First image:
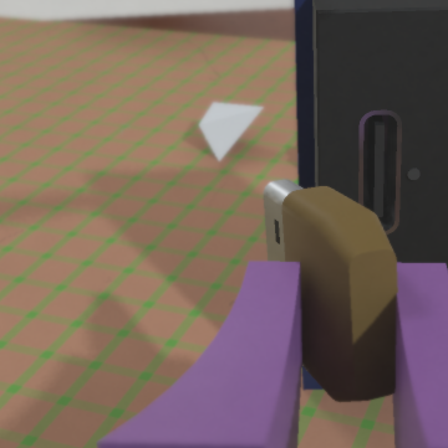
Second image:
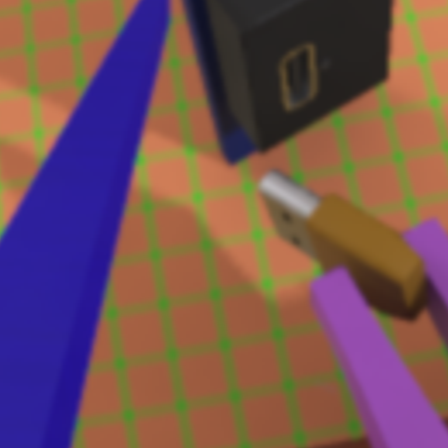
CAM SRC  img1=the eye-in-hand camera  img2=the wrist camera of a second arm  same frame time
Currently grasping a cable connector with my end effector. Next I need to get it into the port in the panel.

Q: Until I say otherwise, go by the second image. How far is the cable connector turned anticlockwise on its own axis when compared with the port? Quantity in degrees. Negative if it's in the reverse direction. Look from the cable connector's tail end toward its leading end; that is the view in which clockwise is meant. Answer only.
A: 0
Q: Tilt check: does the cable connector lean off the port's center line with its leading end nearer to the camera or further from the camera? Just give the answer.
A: Further
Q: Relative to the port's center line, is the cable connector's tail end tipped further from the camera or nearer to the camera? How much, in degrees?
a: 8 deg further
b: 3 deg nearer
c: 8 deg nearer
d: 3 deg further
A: c
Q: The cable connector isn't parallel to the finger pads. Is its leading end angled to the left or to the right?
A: Left
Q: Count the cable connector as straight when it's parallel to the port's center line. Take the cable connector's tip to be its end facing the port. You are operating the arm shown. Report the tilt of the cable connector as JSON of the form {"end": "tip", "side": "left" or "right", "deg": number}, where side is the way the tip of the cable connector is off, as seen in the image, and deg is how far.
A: {"end": "tip", "side": "left", "deg": 21}
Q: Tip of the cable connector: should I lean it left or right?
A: Right.
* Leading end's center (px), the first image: [283, 248]
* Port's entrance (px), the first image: [379, 174]
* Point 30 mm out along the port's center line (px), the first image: [405, 275]
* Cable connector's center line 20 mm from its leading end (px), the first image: [338, 295]
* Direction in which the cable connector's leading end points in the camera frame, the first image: [-0.36, -0.17, 0.92]
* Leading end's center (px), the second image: [276, 203]
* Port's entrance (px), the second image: [298, 78]
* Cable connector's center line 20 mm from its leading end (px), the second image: [367, 260]
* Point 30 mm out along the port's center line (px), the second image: [392, 208]
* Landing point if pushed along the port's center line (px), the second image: [226, 128]
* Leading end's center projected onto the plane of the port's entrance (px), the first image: [281, 193]
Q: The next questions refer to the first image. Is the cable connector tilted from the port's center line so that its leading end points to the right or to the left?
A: Left
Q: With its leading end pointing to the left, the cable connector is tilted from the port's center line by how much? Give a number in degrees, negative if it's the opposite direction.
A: 21
